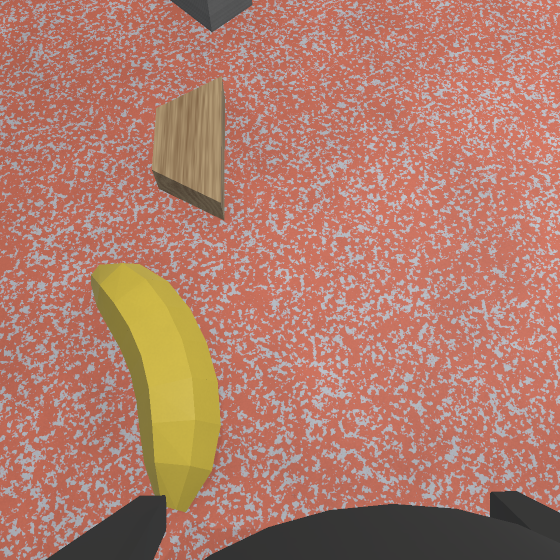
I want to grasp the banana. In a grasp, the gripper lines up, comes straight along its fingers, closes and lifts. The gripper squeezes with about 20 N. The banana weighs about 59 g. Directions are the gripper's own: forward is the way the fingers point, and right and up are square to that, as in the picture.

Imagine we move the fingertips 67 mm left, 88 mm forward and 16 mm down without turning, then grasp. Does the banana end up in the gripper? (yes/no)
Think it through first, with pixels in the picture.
Open fingertips: (47, 459) and (240, 457)
Their height above the table: 6 mm
Way in: clear.
The fingers overlap it by 17 mm from their tips.
Width at the pads: 28 mm
Once gripped, the pads press on it about 10° from head-on.
Weight: about 59 g
Center of mass: (160, 362)
The pads can hold that.
Answer: yes

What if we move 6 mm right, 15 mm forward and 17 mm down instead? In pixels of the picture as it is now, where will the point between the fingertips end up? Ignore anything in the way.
(347, 547)

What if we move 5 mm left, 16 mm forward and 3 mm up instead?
(302, 474)

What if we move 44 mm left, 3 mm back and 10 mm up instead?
(139, 472)

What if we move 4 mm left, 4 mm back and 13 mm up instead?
(312, 462)

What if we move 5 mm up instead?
(327, 486)

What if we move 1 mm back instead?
(328, 512)

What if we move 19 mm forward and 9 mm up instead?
(321, 448)

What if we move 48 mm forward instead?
(315, 446)
